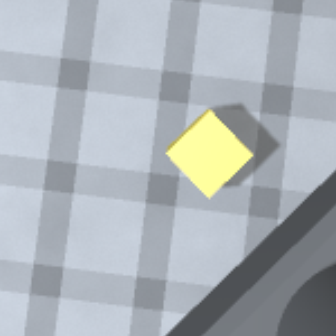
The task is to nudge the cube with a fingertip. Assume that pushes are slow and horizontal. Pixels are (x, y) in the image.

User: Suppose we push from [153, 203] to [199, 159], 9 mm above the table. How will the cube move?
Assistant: It slides along with almost no turn.
